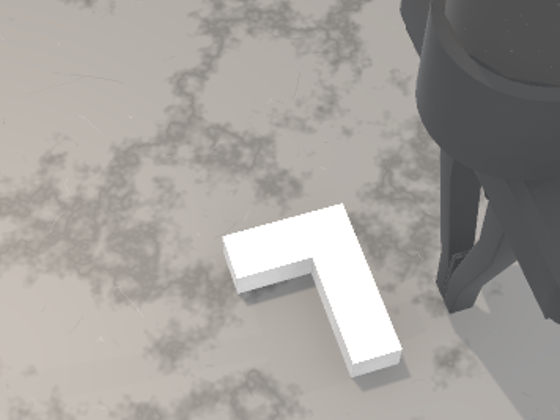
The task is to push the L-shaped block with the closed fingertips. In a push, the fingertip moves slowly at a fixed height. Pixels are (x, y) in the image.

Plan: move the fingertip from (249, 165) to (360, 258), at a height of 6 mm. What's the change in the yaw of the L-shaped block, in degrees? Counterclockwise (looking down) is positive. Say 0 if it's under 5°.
-25
